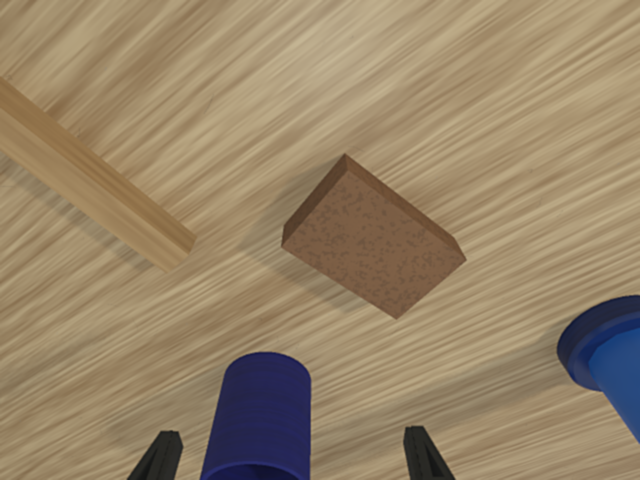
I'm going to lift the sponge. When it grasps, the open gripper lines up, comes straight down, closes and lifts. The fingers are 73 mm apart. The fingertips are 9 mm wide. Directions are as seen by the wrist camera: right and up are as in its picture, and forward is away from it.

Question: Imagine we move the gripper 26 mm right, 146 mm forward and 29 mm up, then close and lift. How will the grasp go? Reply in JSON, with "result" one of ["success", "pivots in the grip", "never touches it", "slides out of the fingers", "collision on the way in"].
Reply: {"result": "collision on the way in"}
